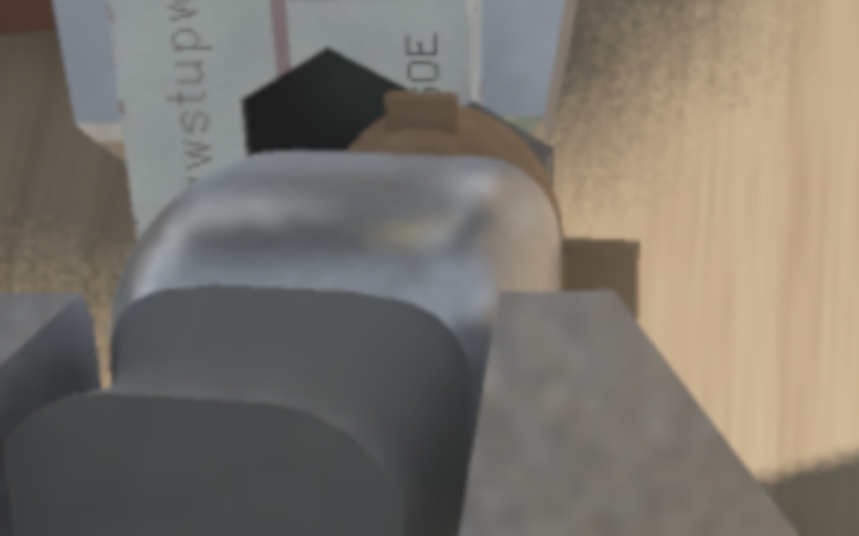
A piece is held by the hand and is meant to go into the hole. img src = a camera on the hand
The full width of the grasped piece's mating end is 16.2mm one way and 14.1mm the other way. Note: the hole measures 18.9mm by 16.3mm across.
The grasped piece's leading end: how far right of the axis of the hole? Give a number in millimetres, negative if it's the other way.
+14

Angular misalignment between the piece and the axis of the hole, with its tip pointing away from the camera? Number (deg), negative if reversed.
+1

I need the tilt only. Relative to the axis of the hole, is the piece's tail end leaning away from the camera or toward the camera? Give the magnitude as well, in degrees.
toward, 1 degree

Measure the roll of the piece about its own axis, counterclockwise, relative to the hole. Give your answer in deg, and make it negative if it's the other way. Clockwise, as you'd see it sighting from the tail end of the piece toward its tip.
-1

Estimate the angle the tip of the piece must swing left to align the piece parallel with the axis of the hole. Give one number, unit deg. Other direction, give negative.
+8

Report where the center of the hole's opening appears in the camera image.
(335, 147)

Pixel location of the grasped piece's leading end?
(480, 181)

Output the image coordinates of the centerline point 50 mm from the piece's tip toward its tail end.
(317, 427)

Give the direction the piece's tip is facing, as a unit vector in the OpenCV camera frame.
[0.14, -0.29, 0.95]

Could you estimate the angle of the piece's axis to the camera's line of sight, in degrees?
20 degrees

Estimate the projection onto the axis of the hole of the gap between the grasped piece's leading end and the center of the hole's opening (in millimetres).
7 mm

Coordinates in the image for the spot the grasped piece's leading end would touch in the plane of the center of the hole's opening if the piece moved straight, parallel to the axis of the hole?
(484, 156)

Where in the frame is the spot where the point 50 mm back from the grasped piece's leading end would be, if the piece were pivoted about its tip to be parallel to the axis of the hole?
(430, 478)
